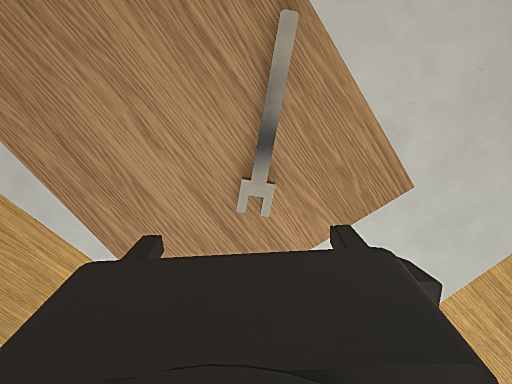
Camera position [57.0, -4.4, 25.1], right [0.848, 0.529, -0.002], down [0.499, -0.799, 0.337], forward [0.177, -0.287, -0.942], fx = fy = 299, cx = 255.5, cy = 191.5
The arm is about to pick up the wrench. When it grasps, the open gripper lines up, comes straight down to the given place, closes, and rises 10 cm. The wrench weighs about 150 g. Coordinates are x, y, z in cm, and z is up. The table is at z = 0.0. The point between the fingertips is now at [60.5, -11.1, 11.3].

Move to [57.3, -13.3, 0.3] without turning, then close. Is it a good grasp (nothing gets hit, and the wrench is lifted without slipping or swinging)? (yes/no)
no
